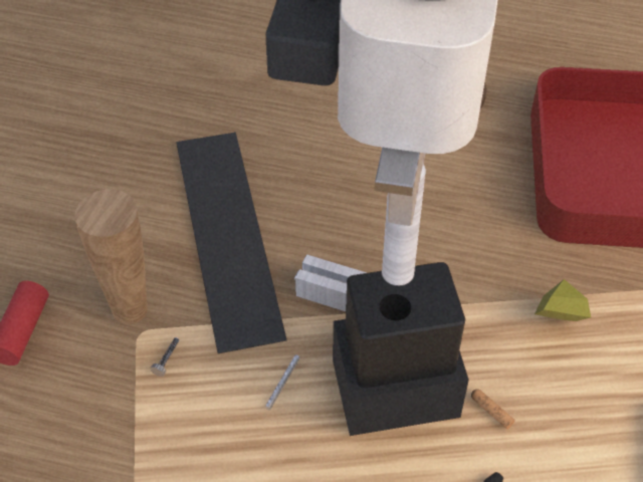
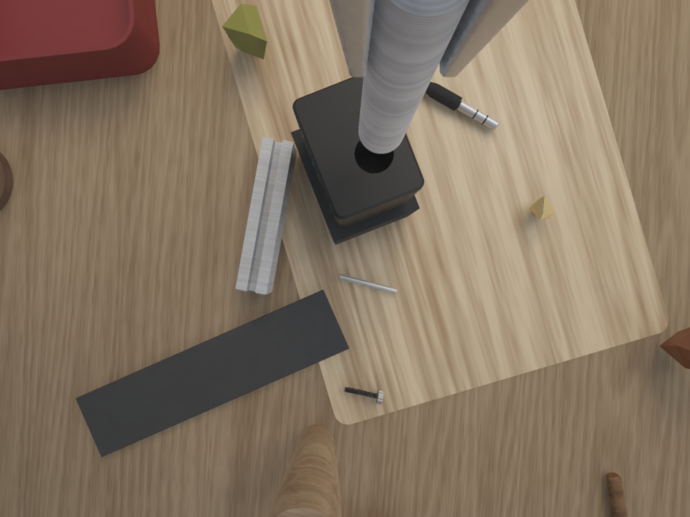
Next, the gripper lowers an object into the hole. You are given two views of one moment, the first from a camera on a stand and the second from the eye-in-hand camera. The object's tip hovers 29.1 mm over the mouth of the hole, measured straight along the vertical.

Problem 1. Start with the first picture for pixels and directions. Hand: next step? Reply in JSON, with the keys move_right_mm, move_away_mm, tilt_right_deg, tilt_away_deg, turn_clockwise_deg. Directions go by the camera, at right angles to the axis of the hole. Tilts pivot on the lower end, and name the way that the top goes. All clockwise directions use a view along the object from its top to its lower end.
{"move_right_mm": 0.4, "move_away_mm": 0.1, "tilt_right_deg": 0, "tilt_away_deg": 0, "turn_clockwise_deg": 0}
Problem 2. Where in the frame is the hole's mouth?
(395, 307)
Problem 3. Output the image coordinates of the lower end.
(397, 274)
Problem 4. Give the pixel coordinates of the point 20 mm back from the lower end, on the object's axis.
(399, 250)
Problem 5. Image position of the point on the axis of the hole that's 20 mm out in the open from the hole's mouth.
(397, 285)
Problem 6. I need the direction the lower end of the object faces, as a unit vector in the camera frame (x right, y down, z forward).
[0.00, 0.62, 0.78]
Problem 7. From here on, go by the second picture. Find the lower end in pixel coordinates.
(380, 132)
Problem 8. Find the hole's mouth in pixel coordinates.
(374, 153)
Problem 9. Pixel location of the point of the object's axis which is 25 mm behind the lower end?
(388, 105)
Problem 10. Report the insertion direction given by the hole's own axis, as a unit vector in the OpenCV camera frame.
[0.00, 0.00, 1.00]
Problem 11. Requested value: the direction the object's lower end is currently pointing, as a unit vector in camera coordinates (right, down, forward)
[0.01, 0.00, 1.00]
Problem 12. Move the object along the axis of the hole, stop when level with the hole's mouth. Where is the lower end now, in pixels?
(374, 154)
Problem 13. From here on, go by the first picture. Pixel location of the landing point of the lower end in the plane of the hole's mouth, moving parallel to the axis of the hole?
(394, 307)
